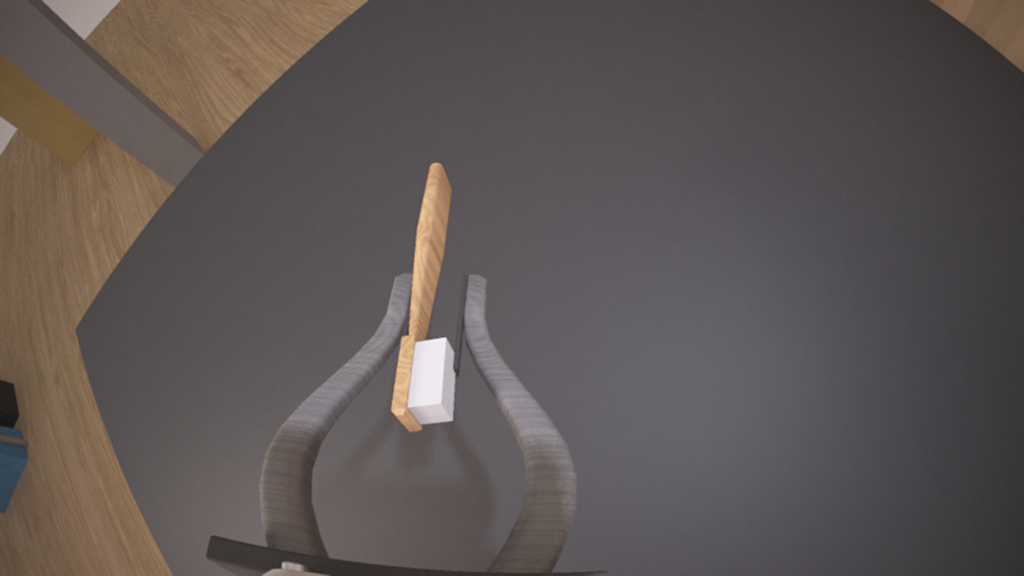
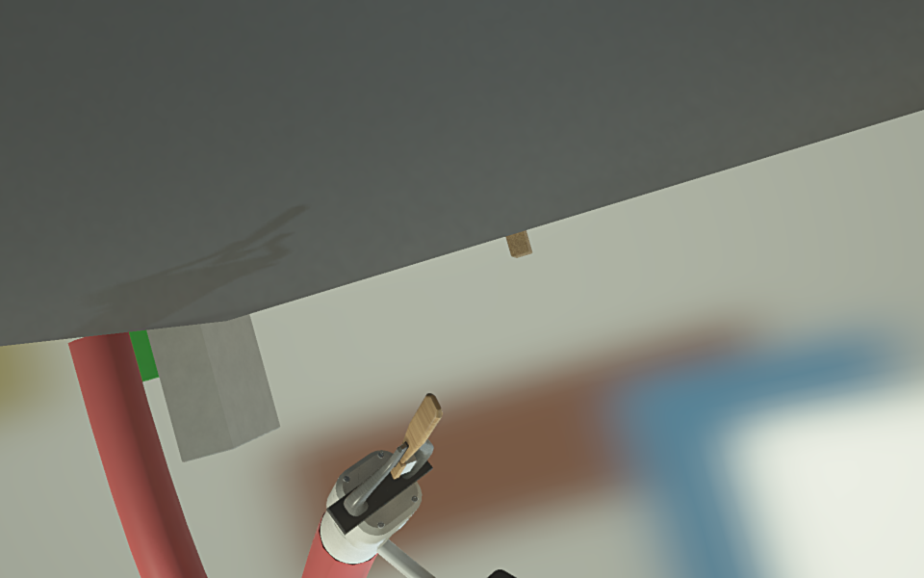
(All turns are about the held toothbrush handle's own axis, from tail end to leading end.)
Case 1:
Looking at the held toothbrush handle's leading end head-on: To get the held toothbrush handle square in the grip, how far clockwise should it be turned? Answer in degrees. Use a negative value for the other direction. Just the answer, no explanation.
-15
